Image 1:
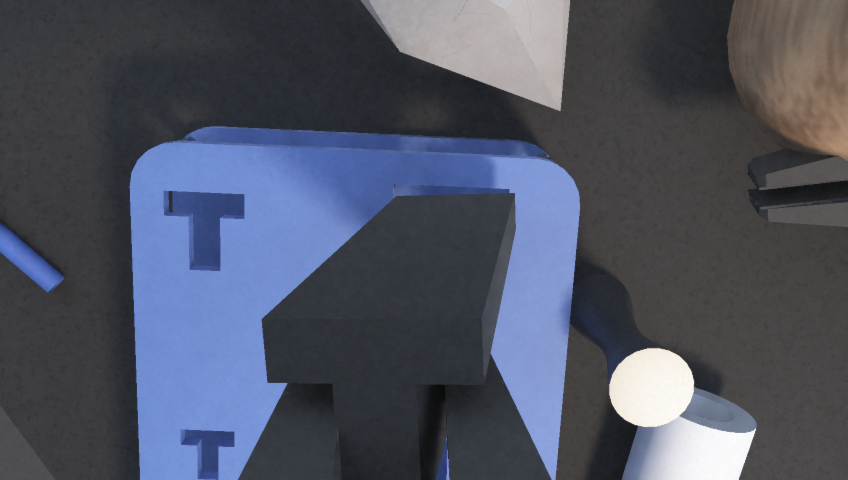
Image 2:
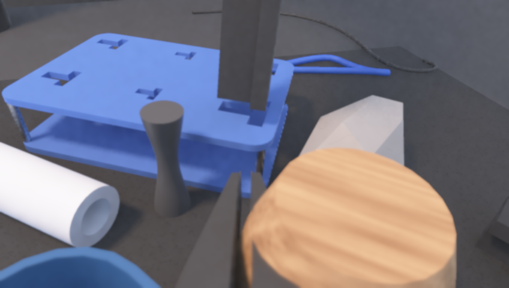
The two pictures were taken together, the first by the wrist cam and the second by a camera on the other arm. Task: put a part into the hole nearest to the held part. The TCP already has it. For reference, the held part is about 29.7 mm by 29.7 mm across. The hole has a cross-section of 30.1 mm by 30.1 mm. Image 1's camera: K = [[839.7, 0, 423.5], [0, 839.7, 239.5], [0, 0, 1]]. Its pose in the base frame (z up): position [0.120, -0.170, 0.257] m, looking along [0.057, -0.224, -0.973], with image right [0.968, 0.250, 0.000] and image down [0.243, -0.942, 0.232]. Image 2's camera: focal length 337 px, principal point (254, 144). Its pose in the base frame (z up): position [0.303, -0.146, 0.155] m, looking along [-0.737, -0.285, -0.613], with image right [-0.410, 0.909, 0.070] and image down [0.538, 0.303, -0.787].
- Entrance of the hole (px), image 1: (448, 242)
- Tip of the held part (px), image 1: (457, 252)
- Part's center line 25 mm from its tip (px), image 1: (445, 277)
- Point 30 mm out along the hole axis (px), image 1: (452, 273)
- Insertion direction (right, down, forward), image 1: [0.00, -0.23, 0.97]
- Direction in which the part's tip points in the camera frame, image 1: [0.15, -0.21, 0.97]
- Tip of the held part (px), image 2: (243, 98)
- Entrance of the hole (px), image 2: (243, 109)
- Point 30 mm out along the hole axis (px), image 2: (245, 64)
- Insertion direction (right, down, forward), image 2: [-0.07, 0.79, 0.61]
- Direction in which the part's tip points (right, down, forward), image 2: [-0.11, 0.86, 0.49]
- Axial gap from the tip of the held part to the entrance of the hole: 9.3 mm
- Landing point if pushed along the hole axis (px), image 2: (242, 111)
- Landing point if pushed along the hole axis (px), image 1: (456, 243)
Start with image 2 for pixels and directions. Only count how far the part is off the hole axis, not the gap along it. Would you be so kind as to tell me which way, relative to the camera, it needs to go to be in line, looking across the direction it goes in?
Away from the camera
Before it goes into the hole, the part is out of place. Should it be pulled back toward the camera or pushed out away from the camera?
Pushed out
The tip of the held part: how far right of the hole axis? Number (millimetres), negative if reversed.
-0.6
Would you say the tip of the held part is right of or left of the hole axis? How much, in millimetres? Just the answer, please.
0.6 mm left
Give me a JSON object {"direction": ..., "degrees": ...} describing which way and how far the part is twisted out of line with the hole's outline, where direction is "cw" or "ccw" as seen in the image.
{"direction": "ccw", "degrees": 6}
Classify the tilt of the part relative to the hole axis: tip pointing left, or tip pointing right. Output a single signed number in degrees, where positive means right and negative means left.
-2
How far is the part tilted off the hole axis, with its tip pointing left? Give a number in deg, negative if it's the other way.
2
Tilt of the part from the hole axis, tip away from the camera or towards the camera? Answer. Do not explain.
Towards
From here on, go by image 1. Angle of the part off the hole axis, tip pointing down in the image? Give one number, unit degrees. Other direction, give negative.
1
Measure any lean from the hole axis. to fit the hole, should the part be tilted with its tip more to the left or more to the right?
left
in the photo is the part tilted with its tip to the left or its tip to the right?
right
